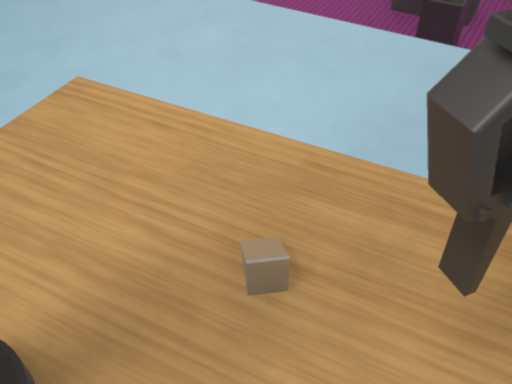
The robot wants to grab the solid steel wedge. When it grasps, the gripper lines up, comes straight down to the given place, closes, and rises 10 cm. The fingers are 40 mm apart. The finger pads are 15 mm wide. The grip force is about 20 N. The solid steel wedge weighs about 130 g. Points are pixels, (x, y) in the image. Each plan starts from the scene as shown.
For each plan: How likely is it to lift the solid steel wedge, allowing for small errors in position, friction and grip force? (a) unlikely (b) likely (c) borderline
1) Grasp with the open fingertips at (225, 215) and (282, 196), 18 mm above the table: a
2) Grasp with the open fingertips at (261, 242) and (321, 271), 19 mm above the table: a
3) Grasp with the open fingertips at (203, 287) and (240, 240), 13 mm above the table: a
